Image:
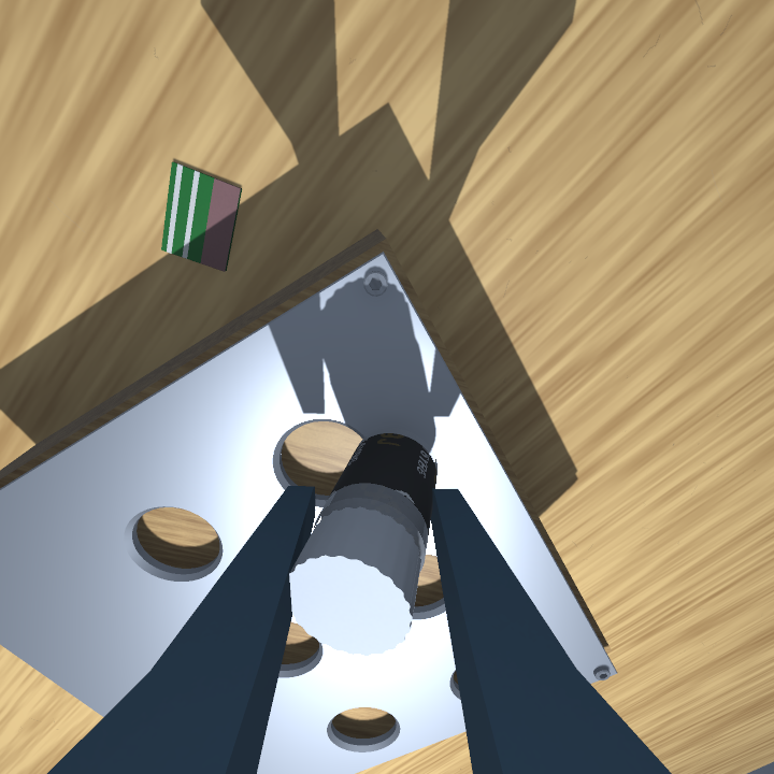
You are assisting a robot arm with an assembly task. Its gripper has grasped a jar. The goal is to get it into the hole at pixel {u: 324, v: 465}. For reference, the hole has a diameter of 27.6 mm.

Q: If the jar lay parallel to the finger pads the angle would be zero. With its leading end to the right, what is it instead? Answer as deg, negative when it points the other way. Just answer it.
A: 13

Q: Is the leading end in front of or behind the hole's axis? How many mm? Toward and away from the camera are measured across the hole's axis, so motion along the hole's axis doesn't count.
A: In front, 5.9 mm

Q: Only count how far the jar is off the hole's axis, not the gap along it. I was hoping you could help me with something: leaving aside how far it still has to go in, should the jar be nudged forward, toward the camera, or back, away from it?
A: back

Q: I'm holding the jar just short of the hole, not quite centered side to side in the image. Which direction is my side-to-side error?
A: Rightward.

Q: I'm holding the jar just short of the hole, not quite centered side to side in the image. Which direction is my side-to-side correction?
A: Leftward.

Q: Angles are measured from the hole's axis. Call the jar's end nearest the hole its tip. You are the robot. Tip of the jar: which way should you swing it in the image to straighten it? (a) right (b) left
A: b

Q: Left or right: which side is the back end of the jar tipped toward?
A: Left
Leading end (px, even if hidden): (396, 462)
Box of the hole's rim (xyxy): [277, 424, 370, 503]
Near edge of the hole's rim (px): (327, 423)
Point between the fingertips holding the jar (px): (373, 499)
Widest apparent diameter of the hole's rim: 93 px
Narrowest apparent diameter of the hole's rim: 79 px
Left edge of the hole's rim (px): (277, 461)
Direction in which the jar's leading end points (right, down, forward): [0.19, -0.34, 0.92]
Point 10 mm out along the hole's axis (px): (319, 485)
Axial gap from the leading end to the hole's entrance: 4.5 mm
